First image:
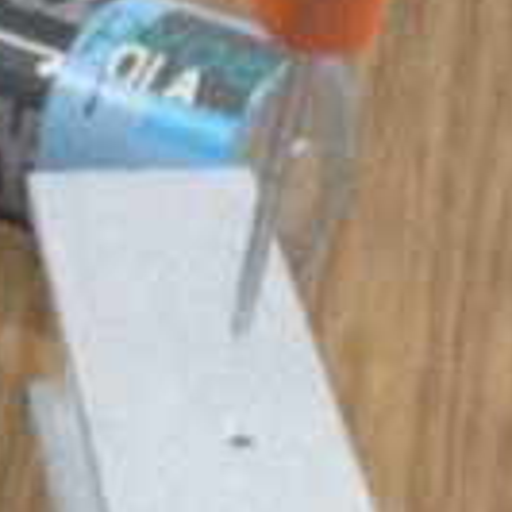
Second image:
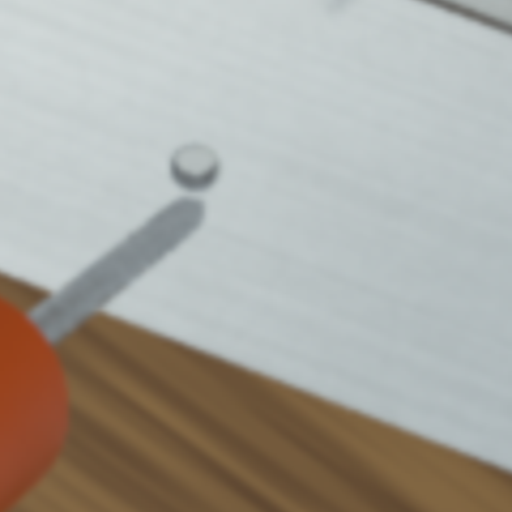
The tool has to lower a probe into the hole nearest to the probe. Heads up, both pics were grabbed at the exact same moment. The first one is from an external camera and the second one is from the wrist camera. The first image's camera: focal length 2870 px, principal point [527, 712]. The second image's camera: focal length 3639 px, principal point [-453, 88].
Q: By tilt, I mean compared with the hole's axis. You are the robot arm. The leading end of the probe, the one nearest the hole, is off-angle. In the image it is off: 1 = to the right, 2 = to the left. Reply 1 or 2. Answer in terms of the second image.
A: 1

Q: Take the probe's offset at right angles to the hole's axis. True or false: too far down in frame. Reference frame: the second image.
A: False

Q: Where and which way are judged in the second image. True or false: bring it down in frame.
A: True
